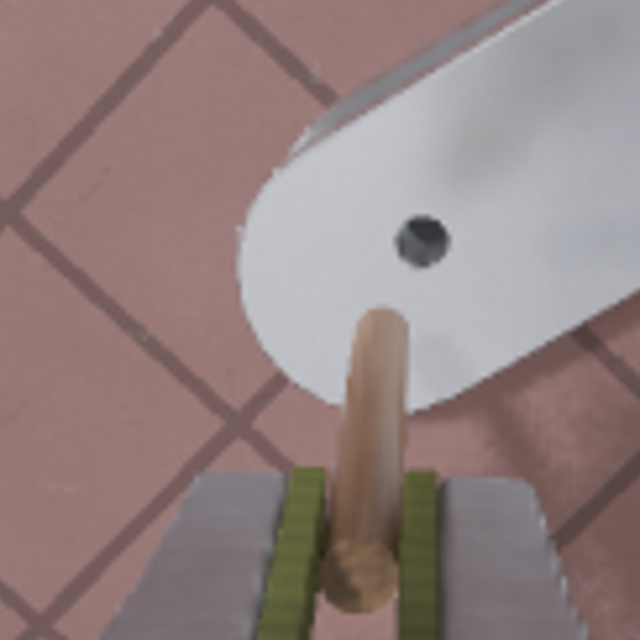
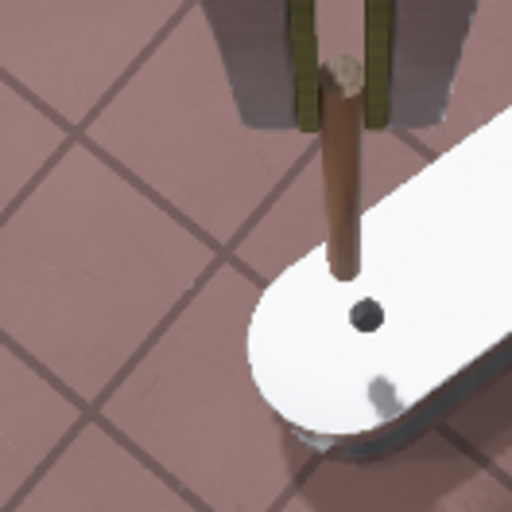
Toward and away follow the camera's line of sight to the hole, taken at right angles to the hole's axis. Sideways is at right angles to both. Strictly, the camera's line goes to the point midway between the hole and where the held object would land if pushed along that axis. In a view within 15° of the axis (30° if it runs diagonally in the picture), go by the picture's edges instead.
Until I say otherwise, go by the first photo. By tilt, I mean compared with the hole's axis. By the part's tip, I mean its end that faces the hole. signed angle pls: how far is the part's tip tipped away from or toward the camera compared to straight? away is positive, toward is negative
+6°
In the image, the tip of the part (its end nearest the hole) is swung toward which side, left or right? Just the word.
left
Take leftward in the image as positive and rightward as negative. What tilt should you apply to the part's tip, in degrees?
-5°
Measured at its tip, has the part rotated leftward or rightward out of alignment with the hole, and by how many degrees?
Leftward, 5°
